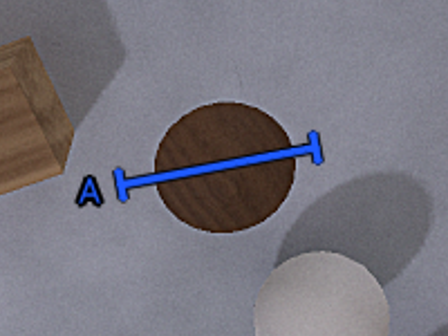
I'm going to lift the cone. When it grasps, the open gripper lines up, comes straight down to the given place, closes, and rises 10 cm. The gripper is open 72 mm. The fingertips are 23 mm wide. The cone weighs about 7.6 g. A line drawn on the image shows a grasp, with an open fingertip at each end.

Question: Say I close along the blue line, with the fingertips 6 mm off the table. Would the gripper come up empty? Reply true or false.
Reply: true
